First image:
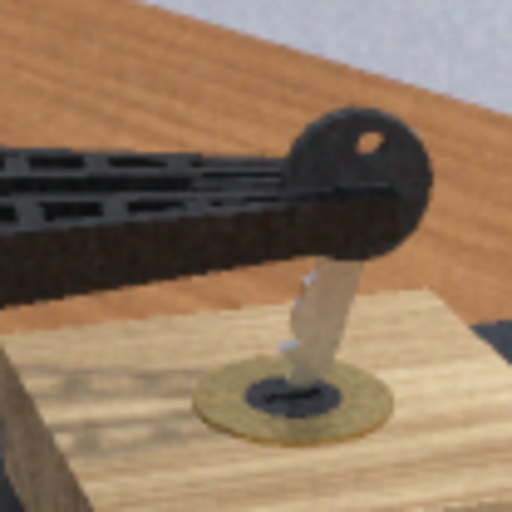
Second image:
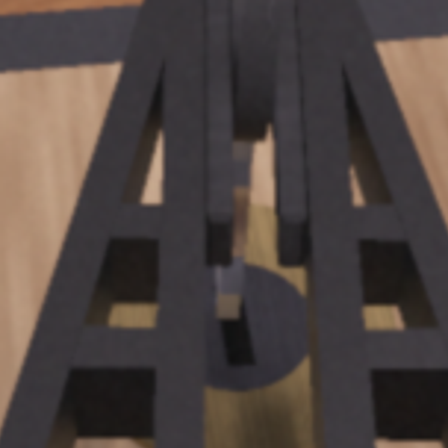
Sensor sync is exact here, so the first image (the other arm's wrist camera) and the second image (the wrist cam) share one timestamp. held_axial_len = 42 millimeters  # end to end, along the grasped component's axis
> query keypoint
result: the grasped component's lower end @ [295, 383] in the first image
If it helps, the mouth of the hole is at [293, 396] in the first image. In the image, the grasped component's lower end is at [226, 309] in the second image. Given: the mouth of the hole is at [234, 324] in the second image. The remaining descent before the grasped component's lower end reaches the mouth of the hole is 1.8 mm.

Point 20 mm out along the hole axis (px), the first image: [296, 268]
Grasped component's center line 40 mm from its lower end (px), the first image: [374, 126]
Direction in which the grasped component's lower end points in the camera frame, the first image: [-0.28, 0.80, 0.54]
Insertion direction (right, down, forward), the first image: [-0.02, 0.82, 0.57]
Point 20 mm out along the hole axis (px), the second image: [241, 179]
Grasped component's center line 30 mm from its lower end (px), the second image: [251, 25]
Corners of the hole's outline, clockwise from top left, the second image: [213, 285], [240, 283], [256, 365], [228, 368]
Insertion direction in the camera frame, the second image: [-0.01, 0.75, 0.66]
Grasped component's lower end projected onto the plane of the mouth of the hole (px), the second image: [226, 321]
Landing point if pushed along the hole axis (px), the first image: [294, 394]
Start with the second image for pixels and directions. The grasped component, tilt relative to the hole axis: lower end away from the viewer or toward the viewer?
Toward
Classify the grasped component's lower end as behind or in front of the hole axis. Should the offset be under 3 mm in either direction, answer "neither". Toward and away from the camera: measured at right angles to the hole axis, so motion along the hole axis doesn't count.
neither
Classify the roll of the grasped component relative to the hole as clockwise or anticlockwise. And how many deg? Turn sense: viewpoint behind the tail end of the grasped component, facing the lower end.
Clockwise, 8 degrees
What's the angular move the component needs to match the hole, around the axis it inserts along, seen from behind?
8 degrees counterclockwise
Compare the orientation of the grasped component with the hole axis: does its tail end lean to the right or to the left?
Right
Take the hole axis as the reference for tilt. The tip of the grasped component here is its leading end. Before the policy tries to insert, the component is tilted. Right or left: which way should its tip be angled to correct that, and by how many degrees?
Right, 2 degrees
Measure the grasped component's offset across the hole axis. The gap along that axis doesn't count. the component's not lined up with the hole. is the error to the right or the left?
to the left
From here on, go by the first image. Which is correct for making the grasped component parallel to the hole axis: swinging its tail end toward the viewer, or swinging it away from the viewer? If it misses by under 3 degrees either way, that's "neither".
neither
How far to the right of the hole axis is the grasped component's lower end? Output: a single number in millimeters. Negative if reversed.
0
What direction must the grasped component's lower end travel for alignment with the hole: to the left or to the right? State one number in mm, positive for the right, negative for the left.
0
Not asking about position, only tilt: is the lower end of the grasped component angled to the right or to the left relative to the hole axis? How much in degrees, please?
Left, 15 degrees
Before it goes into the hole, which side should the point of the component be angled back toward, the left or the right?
It should be angled back toward the right.
